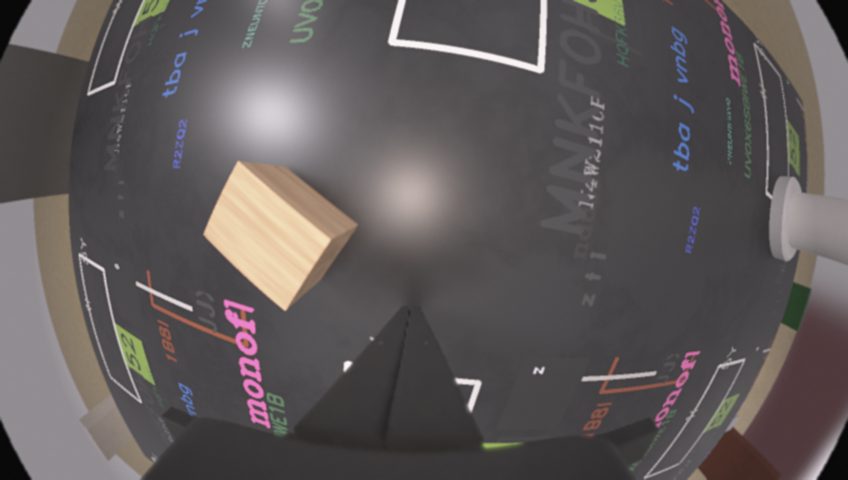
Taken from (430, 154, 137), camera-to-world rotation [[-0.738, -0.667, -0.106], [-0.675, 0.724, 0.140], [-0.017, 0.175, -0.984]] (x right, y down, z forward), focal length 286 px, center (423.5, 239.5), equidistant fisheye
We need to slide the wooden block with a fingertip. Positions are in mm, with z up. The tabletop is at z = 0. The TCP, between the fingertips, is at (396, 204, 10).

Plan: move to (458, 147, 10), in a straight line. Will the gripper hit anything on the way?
No

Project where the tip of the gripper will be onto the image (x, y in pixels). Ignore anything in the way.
(393, 136)

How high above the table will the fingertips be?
10 mm

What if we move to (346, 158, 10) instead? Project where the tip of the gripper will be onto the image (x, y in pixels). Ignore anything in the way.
(543, 311)

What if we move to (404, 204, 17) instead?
(397, 311)

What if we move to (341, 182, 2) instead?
(512, 341)

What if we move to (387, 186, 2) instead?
(449, 297)

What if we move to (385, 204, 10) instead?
(428, 329)
